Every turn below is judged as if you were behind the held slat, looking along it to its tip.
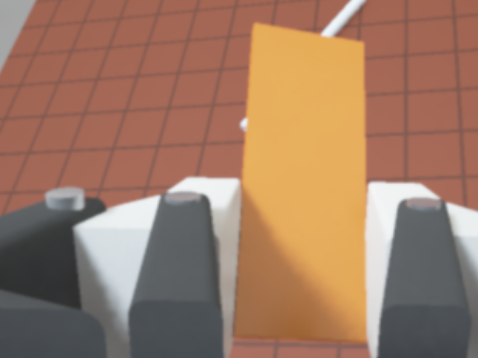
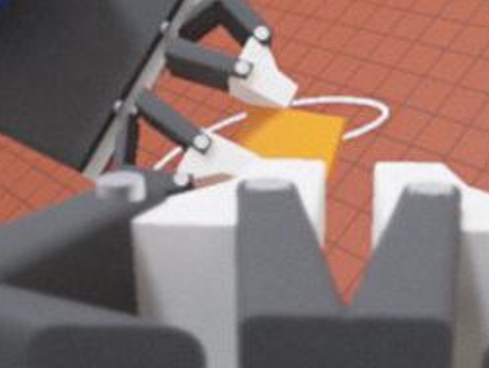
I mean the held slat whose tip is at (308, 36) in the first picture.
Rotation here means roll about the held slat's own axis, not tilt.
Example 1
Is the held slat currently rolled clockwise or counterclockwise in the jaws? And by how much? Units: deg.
13° clockwise
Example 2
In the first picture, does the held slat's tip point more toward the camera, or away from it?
Away
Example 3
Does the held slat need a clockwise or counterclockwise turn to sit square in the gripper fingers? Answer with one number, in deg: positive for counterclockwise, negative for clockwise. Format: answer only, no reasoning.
13
